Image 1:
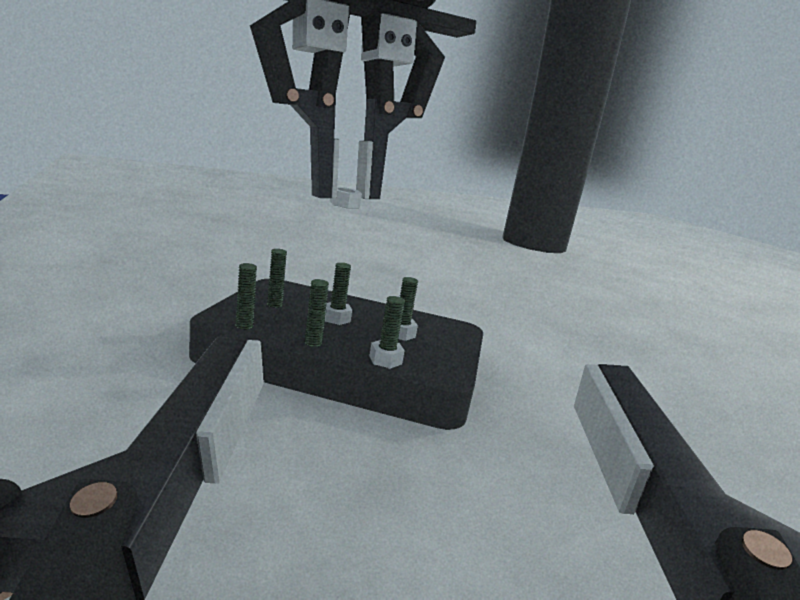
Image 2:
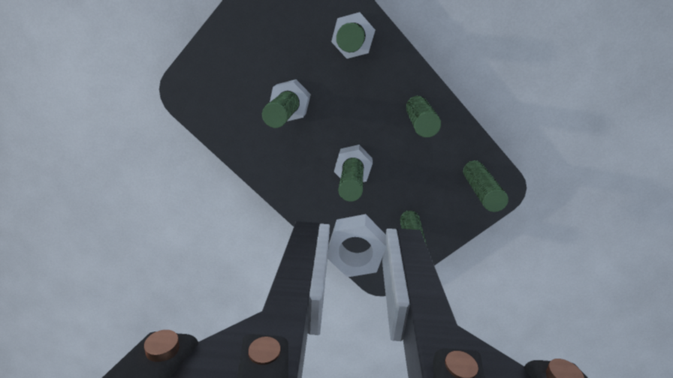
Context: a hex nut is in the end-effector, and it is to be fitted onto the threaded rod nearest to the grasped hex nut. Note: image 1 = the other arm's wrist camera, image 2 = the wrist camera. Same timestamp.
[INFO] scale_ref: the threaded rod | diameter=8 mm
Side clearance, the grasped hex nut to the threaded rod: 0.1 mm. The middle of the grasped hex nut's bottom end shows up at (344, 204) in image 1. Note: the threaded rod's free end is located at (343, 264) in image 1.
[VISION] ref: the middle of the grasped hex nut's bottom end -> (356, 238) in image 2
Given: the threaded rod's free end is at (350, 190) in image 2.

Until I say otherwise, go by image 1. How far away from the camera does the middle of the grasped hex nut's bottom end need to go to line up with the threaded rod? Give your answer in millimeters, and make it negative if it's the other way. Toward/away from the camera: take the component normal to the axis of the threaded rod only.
+0.6
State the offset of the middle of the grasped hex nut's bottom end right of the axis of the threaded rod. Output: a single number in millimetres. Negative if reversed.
-3.0
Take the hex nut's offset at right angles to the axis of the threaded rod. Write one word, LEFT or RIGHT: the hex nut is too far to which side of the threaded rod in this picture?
LEFT
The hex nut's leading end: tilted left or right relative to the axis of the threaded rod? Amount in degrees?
left, 2°
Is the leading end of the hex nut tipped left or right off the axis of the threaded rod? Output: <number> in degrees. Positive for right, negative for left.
-2
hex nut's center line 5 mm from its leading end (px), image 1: (346, 194)
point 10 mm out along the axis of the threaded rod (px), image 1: (345, 244)
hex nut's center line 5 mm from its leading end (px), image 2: (356, 248)
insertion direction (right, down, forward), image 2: [0.08, -0.39, 0.92]
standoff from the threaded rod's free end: 28.8 mm
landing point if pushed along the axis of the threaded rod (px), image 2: (359, 193)
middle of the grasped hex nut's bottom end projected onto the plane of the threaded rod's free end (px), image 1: (337, 264)
